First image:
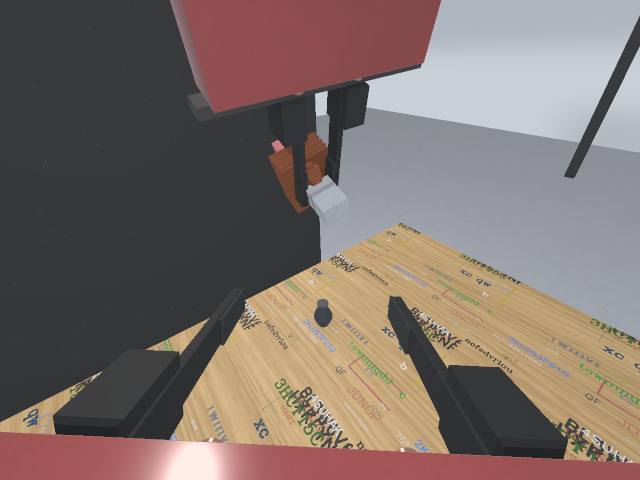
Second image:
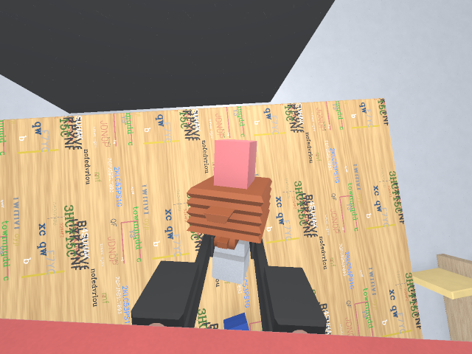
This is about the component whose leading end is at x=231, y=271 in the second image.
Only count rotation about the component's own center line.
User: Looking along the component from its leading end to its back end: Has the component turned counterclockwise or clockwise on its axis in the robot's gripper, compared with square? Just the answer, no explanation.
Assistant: counterclockwise
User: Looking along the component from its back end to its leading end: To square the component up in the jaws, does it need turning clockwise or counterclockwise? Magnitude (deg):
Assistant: counterclockwise, 13.9°
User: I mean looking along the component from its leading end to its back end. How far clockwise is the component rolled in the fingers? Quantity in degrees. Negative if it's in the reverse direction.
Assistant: -13.9
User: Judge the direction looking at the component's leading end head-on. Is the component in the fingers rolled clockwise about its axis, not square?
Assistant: no
